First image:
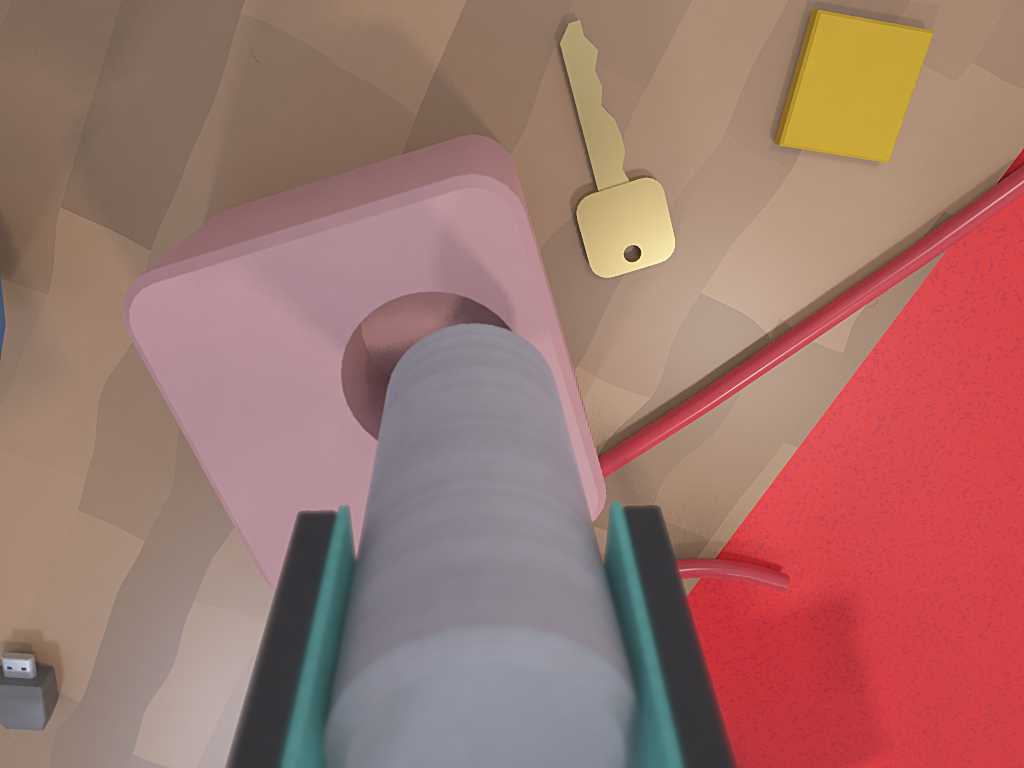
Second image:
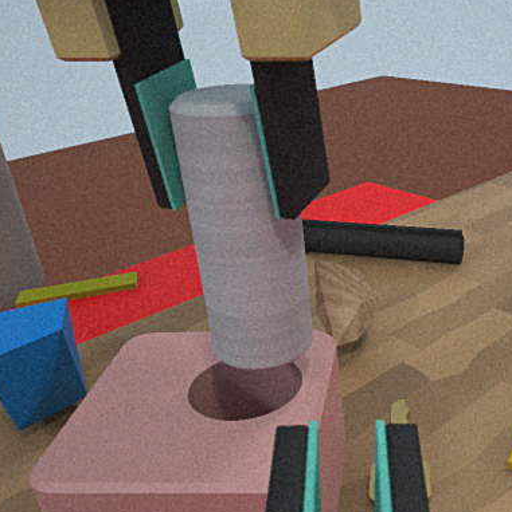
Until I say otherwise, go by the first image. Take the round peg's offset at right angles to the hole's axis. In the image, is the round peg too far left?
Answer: No
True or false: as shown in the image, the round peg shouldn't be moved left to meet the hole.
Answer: False
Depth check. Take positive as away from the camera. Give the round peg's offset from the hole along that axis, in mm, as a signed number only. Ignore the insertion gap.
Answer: -3.2
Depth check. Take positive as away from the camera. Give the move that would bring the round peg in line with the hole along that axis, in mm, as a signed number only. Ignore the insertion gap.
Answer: +3.2
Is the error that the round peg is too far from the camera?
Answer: No
